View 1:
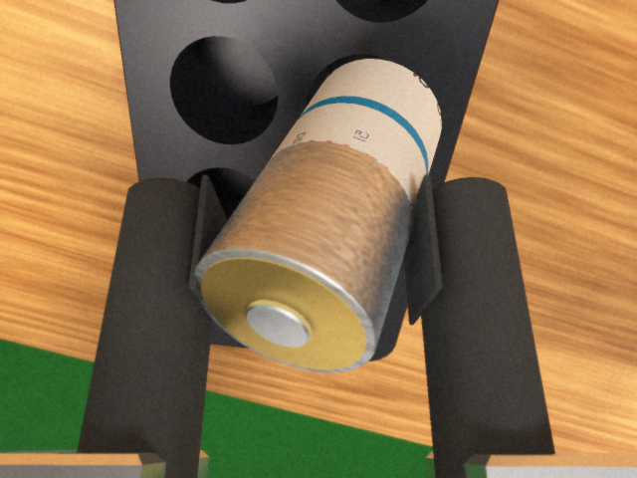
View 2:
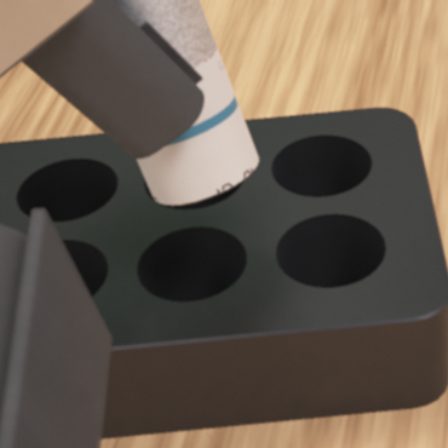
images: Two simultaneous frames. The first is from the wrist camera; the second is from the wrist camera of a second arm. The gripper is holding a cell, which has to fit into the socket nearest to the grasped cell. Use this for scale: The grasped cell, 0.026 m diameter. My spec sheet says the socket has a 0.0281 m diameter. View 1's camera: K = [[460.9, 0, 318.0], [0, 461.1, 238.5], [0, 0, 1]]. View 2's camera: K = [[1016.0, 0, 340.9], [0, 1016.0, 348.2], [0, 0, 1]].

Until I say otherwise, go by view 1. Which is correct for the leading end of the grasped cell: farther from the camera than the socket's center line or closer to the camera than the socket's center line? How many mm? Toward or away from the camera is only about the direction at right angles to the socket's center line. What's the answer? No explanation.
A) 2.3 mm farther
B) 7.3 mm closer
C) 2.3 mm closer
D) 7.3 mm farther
B

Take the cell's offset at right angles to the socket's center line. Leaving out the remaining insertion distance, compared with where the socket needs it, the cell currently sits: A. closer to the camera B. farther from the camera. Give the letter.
A

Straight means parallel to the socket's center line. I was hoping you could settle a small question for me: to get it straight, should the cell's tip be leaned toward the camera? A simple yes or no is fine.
No

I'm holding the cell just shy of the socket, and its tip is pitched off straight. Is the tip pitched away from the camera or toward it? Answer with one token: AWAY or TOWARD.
TOWARD

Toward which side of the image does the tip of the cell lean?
Right

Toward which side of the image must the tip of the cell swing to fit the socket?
Left
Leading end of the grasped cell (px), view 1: (376, 120)
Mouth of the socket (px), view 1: (359, 110)
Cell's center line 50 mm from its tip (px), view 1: (280, 320)
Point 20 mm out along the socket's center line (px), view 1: (361, 141)
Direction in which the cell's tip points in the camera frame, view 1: [0.33, -0.69, 0.64]
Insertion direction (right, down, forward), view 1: [0.05, -0.58, 0.81]
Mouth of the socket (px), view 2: (192, 262)
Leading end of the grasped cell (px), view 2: (206, 178)
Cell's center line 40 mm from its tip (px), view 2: (137, 10)
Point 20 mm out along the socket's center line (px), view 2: (178, 201)
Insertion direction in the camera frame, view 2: [0.06, 0.68, 0.73]
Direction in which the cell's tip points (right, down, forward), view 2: [0.30, 0.81, 0.51]
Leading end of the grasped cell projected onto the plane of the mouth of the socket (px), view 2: (223, 264)
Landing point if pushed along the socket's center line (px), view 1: (370, 80)
